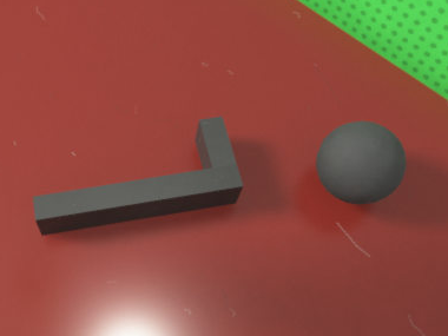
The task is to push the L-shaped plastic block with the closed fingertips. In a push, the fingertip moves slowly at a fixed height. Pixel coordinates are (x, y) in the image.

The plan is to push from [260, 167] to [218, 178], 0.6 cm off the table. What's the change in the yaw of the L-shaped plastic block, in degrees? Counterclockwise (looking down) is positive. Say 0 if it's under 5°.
0
